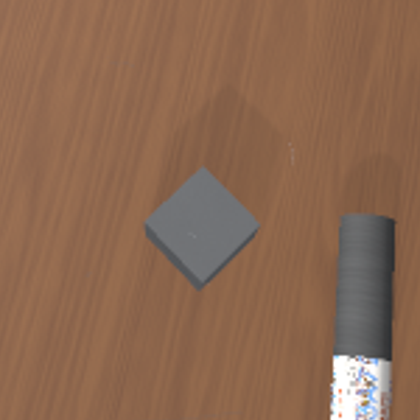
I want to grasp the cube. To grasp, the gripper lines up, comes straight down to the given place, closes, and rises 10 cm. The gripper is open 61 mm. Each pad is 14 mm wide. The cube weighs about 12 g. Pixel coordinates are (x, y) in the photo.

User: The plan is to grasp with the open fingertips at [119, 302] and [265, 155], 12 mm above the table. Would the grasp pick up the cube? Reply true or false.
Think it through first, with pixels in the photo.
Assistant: Way in: clear.
The fingers overlap it by 11 mm from their tips.
Width at the pads: 23 mm
Once gripped, the pads press on it head-on.
Weight: about 12 g
Center of mass: [201, 229], 2 mm horizontally from the middle of where it's gripped
The pads can hold that.
Answer: true
